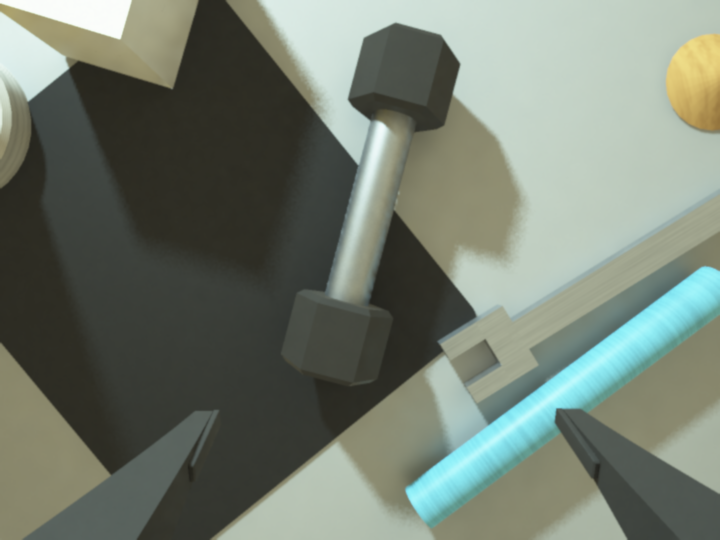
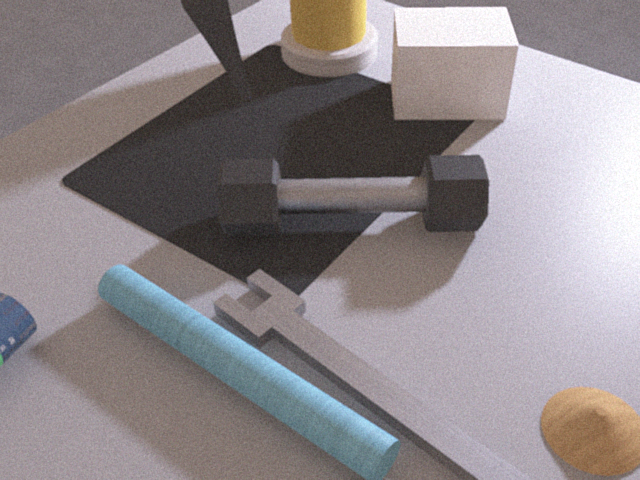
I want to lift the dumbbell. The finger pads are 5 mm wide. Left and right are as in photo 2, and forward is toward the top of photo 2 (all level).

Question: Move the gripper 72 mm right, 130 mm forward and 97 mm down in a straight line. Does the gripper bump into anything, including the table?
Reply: No.
